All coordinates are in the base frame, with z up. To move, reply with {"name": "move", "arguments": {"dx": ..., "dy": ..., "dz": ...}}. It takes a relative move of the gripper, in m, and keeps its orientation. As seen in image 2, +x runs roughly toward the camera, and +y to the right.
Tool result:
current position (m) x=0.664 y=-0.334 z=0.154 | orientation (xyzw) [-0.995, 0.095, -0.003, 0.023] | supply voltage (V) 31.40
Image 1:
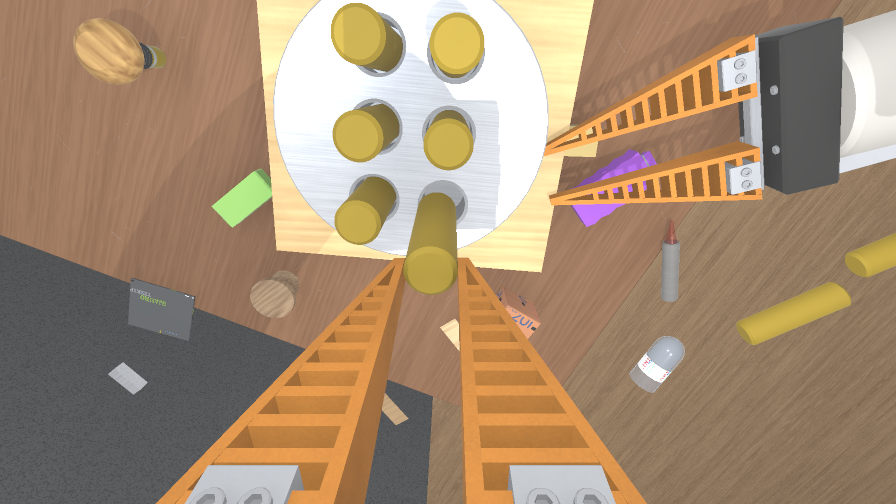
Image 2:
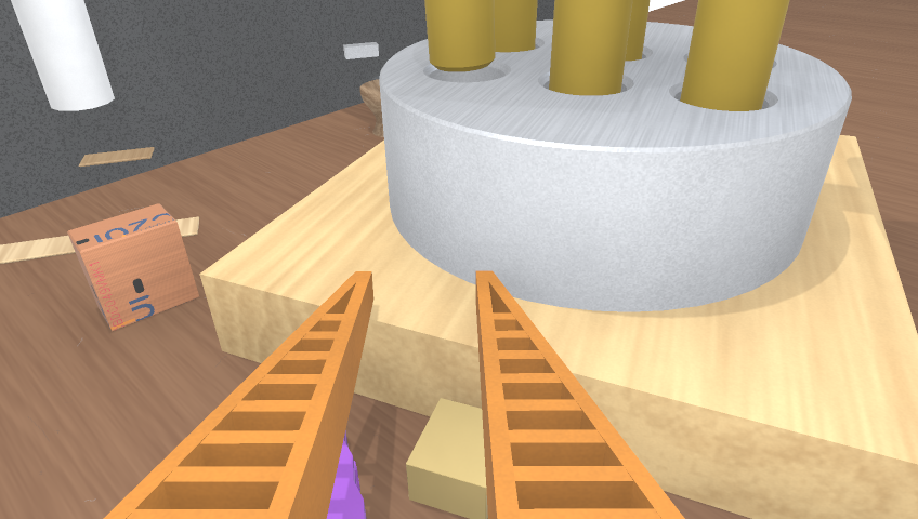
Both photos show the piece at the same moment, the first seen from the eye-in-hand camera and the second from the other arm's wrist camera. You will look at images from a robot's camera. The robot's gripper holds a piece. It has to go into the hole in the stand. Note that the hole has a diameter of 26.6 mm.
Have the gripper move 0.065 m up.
{"name": "move", "arguments": {"dx": 0.000, "dy": 0.000, "dz": 0.065}}
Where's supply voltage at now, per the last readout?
31.40 V
